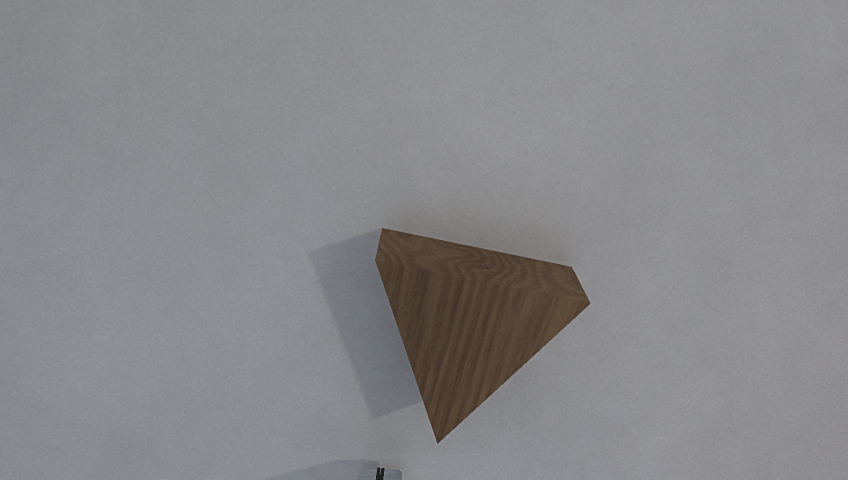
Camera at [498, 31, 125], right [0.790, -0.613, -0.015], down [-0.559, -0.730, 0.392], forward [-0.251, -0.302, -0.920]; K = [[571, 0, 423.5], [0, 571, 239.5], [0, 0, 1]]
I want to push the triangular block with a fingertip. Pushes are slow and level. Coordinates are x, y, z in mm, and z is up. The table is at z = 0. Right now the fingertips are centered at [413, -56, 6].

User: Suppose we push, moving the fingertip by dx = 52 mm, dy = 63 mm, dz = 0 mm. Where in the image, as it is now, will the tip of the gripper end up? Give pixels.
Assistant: [380, 192]

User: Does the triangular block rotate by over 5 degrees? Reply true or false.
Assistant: true

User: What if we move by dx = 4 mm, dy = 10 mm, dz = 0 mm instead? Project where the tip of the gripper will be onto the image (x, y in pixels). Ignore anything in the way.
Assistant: [368, 447]
